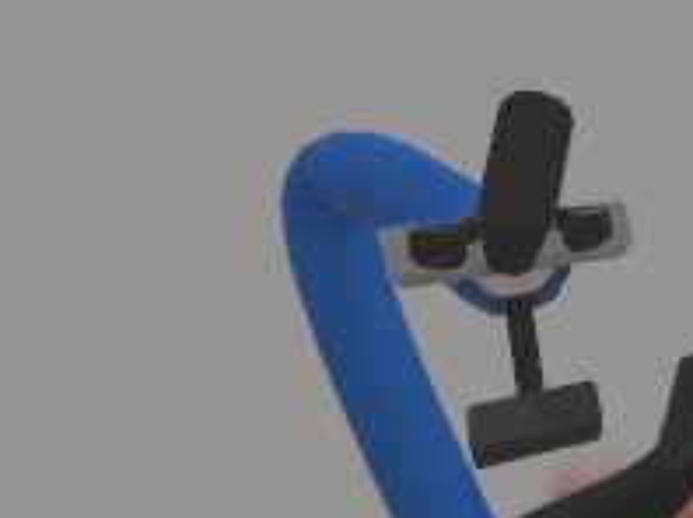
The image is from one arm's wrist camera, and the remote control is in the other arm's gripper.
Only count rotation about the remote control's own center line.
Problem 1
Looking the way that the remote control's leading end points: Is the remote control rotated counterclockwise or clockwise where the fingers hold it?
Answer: Counterclockwise
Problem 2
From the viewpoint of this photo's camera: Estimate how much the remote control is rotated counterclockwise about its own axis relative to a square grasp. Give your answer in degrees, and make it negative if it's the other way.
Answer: -18
